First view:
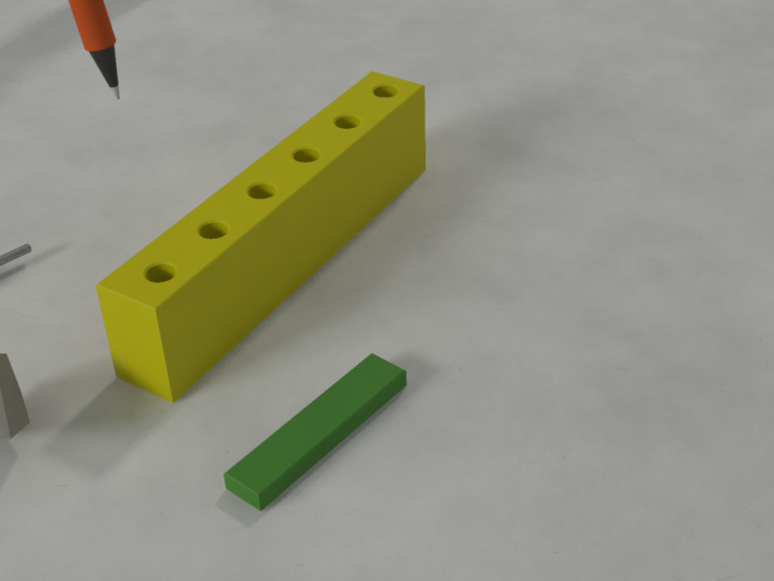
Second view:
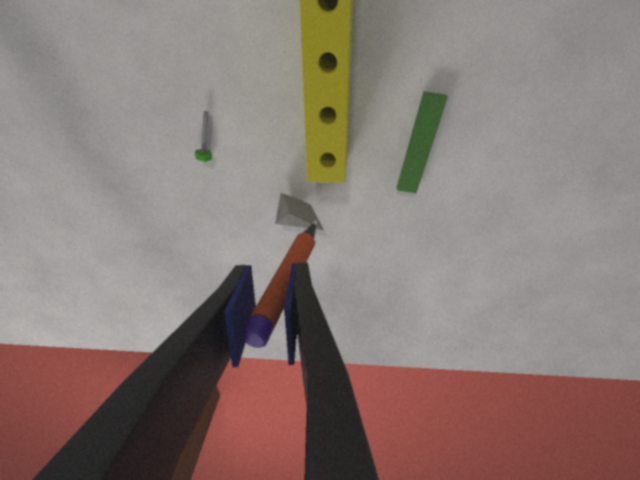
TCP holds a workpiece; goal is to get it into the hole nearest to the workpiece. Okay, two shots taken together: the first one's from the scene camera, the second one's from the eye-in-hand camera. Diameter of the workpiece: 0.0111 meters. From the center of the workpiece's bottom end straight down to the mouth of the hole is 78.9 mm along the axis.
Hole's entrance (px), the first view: [160, 271]
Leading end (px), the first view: [118, 98]
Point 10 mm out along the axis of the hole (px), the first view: [156, 251]
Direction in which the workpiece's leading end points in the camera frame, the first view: [0.18, 0.83, 0.53]
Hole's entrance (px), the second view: [328, 160]
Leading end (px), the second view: [316, 221]
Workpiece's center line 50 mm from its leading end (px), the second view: [286, 277]
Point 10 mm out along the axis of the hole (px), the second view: [326, 165]
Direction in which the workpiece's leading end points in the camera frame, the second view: [0.27, -0.57, 0.77]
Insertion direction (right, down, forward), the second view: [0.10, -0.59, 0.80]
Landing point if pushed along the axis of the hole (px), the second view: [327, 165]
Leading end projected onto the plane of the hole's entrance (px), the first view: [152, 277]

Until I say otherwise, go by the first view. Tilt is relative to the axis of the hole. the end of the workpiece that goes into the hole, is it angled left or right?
right

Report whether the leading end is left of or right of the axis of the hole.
Left

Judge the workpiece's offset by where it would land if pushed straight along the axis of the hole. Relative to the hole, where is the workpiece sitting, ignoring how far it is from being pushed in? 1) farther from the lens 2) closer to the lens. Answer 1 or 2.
2

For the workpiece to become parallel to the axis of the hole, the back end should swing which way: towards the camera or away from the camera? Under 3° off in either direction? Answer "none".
Towards

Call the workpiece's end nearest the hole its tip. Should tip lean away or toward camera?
away

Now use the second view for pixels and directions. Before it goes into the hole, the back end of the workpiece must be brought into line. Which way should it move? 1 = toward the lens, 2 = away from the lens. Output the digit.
1

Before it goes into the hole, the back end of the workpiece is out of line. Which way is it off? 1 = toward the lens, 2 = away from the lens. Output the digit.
2
